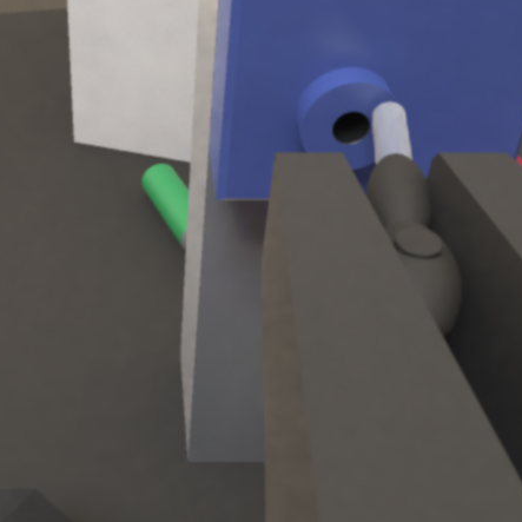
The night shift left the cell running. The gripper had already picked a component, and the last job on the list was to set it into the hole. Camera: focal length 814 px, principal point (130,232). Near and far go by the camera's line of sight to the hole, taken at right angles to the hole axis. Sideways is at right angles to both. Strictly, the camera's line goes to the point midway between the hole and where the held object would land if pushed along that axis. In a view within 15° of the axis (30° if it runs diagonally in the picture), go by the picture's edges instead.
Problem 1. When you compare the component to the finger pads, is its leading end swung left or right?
right
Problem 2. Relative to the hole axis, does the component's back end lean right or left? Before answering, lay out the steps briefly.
Leading end at (388,115)
20 mm back along its center line: (399,211)
If it were straight, that would be at (439,213)
The difference has a component of 35.1 px left
At about 10.62 px/mm, that's 35.1 / 10.62 = 3.3 mm
Its back end leans asin(3.3 / 20) = 9° that way, so its leading end points right
So: left
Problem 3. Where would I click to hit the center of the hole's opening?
(351,128)
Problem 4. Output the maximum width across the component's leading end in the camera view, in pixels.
34 px
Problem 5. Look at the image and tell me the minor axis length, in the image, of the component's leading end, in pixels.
28 px
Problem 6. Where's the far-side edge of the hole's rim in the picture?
(357,141)
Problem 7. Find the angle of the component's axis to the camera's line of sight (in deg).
28°
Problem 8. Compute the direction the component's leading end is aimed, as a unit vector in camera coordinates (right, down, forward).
[0.19, -0.59, 0.79]
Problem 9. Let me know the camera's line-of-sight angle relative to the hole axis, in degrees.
33°
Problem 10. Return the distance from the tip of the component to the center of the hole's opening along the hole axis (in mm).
1.2 mm
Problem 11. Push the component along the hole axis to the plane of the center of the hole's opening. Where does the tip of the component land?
(386,111)
